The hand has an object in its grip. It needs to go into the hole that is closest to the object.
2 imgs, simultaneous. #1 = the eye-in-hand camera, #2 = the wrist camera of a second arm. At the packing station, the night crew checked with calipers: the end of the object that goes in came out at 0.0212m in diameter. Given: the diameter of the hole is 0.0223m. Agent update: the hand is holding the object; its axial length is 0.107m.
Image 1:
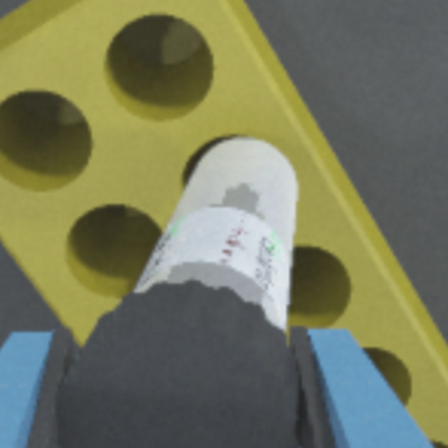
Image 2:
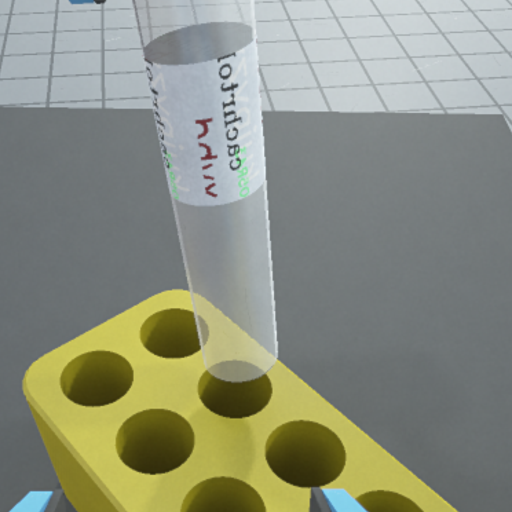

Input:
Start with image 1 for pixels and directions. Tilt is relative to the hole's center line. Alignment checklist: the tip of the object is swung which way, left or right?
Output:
right

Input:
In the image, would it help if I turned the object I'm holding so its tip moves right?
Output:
No

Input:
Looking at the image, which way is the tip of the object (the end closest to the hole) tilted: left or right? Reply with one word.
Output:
right

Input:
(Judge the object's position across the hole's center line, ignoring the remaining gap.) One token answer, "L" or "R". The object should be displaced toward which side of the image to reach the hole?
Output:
L

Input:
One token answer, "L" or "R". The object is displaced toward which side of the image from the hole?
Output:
R

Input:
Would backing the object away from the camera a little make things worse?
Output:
No

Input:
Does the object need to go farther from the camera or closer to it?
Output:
Farther from the camera, by 2.6 mm.

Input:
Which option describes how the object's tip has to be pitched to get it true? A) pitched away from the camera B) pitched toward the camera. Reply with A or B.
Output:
B

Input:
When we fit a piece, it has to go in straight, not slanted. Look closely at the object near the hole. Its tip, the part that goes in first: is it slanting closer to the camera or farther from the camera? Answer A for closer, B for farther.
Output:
B

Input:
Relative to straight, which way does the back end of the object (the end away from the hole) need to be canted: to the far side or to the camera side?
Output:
Far side
